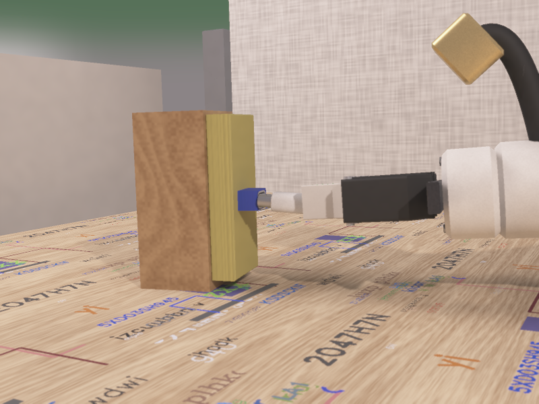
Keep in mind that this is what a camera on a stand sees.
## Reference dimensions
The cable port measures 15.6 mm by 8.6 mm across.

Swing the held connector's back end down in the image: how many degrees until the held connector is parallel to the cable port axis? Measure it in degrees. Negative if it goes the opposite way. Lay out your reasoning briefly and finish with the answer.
Tip at [260, 200]
20 mm back along its center line: [292, 202]
If it were straight, that would be at [292, 200]
The difference has a component of 2.4 px down in the image
At about 1.68 px/mm, that's 2.4 / 1.68 = 1.4 mm
Its back end leans asin(1.4 / 20) = 4° that way, so its tip points up in the image
Answer: -4
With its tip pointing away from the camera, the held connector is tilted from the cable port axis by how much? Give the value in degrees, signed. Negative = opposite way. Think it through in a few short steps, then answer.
If it were straight, the held connector would be seen about 72° from end-on
It's seen about 72° from end-on
Its back end leans 72 - 72 = 0°
Answer: 0
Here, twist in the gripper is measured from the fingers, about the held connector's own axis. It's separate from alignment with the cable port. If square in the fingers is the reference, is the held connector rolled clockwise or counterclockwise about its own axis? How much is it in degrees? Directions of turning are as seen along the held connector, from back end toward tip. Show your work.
Across its tip, its midline runs from [260, 206] to [261, 193]
Square in the fingers, that would run from [260, 206] to [261, 193]
So it's rolled about 0°
Answer: 0°
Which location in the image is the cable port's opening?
[261, 199]
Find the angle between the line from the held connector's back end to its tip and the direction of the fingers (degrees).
8
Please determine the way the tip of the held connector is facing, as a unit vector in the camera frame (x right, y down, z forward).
[-0.95, -0.08, 0.29]
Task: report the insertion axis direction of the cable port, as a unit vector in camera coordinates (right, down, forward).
[-0.95, -0.01, 0.30]
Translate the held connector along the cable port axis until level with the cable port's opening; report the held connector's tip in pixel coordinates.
[259, 200]
